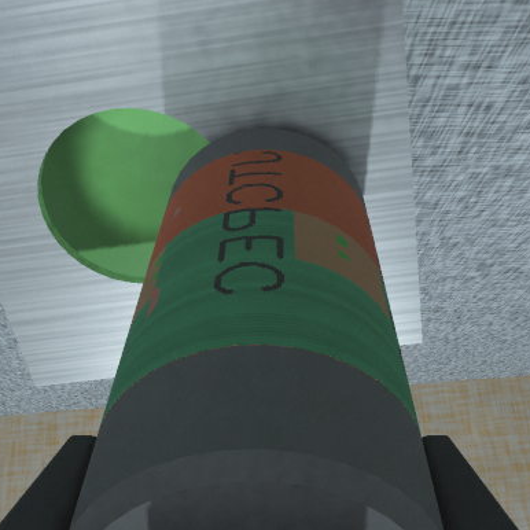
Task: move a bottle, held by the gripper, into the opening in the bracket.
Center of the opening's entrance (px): [137, 201]
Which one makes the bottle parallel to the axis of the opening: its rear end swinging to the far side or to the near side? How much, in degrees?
0 degrees
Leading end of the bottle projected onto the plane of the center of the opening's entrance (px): [266, 208]
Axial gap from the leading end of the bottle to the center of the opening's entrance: 3 mm
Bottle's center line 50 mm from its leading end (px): [262, 372]
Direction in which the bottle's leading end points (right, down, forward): [0.00, -0.47, 0.88]
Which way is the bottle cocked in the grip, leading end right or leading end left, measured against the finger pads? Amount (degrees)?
0 degrees
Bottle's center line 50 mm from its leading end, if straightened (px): [262, 371]
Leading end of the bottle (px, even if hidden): [266, 215]
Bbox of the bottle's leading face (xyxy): [178, 133, 354, 288]
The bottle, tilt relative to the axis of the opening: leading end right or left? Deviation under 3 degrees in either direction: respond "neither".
neither
